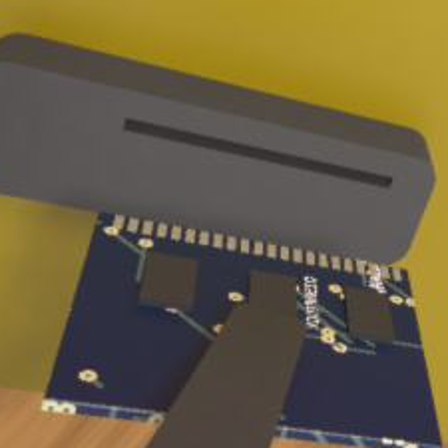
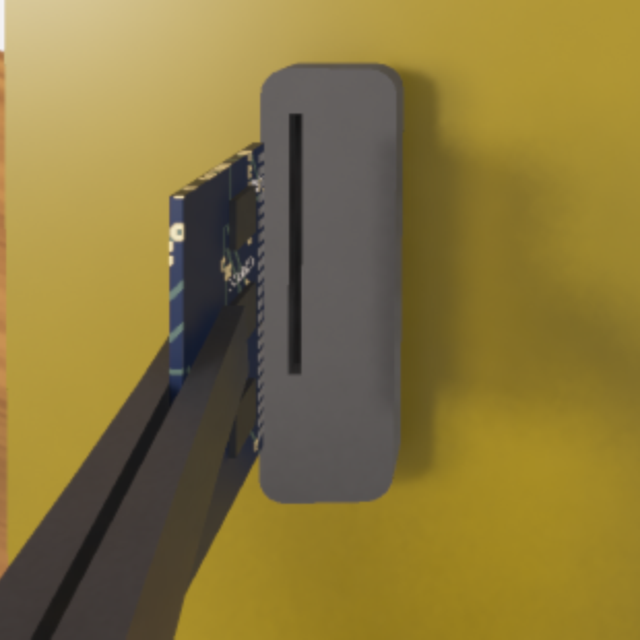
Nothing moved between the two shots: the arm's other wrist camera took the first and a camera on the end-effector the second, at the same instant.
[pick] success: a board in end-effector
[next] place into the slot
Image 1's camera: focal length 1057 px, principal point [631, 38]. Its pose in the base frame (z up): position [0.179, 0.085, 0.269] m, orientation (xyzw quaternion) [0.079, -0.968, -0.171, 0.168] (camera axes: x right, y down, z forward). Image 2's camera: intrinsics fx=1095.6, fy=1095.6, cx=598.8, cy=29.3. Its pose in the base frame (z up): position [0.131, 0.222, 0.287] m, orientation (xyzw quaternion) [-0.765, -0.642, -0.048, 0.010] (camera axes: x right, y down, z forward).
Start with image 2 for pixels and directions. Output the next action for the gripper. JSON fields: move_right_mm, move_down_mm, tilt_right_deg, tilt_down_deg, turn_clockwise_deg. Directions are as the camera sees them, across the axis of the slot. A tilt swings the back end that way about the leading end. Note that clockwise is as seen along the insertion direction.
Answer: {"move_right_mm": -0.2, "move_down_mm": -0.2, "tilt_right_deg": 0, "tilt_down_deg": 0, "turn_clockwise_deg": 0}
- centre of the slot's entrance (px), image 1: [264, 155]
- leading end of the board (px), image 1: [260, 245]
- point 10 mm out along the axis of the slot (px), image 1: [263, 181]
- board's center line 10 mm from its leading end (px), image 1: [259, 281]
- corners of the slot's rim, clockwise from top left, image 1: [125, 117], [393, 177], [389, 188], [122, 129]
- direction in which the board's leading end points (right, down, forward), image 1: [-0.30, -0.35, 0.89]
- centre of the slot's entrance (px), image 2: [295, 244]
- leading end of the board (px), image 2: [258, 294]
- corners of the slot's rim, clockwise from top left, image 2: [289, 113], [302, 113], [301, 374], [288, 375]
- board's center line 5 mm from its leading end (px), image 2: [251, 304]
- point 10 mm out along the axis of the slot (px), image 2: [284, 258]
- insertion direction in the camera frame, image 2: [-0.09, -0.05, 1.00]
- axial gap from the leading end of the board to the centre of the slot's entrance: 30.7 mm
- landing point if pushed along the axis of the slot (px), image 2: [296, 246]
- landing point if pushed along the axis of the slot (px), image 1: [262, 155]
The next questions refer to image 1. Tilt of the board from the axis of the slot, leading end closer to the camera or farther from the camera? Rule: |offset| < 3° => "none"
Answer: none
